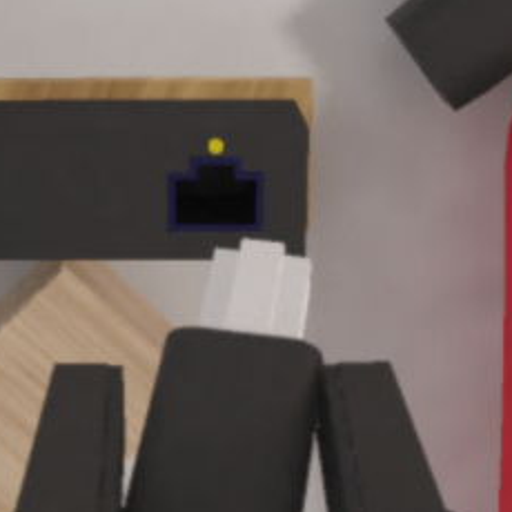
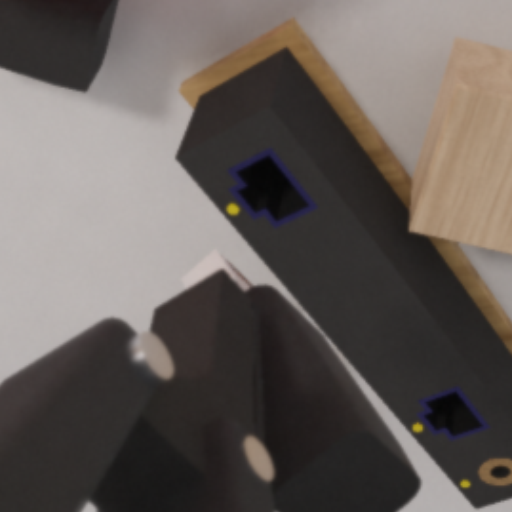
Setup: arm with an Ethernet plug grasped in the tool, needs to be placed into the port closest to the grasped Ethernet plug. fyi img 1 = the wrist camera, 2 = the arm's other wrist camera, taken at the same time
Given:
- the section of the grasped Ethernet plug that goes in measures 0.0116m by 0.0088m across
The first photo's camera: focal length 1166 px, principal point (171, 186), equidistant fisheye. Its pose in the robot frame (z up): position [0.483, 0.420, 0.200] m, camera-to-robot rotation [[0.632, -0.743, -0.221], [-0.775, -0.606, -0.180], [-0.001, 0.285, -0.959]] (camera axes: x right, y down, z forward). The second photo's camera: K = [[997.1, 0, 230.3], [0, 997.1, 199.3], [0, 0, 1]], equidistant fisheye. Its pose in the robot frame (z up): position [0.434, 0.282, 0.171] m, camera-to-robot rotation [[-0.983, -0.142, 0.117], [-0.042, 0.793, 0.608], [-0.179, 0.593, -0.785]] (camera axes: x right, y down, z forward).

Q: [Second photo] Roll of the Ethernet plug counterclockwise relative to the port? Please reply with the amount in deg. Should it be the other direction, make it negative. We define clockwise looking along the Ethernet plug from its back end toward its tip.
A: 0

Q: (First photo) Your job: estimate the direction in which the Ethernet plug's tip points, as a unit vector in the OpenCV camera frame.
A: [0.19, -0.70, 0.69]

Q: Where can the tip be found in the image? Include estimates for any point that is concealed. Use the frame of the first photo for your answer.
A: (263, 270)

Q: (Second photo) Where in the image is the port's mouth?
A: (272, 188)

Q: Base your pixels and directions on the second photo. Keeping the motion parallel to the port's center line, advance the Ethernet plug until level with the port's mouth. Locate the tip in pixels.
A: (254, 169)

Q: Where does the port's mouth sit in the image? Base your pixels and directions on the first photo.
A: (215, 202)

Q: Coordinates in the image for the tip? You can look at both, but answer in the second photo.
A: (221, 285)

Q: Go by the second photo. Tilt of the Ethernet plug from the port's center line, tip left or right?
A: left

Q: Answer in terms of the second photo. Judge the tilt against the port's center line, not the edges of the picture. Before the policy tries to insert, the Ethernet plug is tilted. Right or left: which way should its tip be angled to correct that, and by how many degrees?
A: Right, 27 degrees

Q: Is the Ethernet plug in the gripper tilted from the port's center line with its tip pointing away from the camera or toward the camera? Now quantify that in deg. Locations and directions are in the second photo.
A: away, 14 degrees

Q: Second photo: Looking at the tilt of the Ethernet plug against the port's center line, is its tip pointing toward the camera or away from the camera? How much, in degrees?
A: away, 14 degrees

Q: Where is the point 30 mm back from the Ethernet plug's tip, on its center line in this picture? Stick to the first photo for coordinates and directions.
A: (222, 478)

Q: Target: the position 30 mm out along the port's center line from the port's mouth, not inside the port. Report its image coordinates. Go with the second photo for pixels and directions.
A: (242, 308)

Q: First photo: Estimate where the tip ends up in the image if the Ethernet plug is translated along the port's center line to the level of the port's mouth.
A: (248, 199)

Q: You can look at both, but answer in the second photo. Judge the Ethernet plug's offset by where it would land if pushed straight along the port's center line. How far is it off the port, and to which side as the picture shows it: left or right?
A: 4 mm to the left

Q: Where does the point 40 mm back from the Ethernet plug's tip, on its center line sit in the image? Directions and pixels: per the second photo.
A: (334, 469)

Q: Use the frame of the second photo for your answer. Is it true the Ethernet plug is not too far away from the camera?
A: Yes
